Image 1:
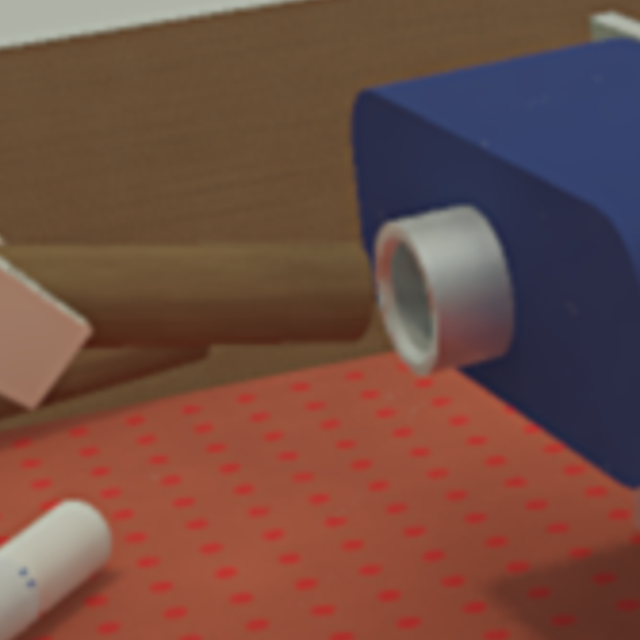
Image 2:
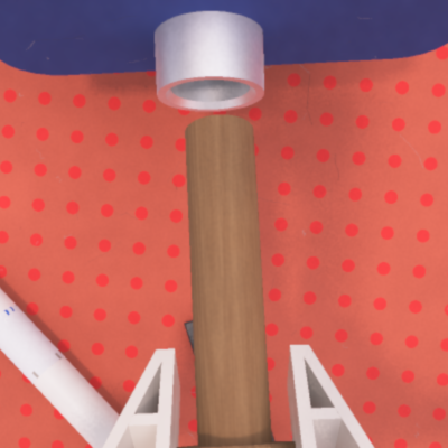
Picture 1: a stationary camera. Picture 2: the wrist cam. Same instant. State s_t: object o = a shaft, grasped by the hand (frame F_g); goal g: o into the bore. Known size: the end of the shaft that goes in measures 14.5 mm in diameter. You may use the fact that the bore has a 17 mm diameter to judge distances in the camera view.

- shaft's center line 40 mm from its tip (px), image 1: [98, 296]
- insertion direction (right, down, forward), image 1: [0.91, -0.16, 0.38]
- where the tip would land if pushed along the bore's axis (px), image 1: [408, 279]
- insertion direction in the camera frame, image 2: [-0.03, -1.00, -0.07]
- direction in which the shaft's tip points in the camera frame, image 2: [-0.05, -0.99, 0.15]
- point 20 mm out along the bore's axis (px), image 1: [282, 328]
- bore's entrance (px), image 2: [210, 95]
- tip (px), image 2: [219, 132]

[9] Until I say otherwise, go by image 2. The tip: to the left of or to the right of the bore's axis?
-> right

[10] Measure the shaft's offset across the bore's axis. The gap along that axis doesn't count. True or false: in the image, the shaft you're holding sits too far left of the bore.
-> False
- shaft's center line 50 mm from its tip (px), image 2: [231, 367]

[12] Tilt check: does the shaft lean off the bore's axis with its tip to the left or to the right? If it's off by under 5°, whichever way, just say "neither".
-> neither

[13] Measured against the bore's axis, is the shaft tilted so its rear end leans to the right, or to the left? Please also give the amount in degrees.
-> right, 1°

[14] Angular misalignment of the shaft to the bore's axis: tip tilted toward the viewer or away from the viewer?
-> away

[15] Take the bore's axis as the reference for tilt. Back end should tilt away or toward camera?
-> away

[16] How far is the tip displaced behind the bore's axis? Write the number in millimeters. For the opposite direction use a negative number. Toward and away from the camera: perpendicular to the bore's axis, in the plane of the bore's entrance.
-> -4

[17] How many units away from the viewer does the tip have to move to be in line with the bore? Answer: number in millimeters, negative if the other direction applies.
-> 4
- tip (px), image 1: [354, 292]
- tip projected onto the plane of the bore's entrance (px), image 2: [217, 89]
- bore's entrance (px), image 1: [405, 299]
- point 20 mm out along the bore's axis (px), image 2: [214, 189]

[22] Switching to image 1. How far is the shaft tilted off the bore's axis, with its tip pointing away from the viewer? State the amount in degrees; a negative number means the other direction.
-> 6

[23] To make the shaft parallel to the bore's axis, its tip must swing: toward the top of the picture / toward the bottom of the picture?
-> up

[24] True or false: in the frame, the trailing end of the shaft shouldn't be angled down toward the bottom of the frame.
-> False
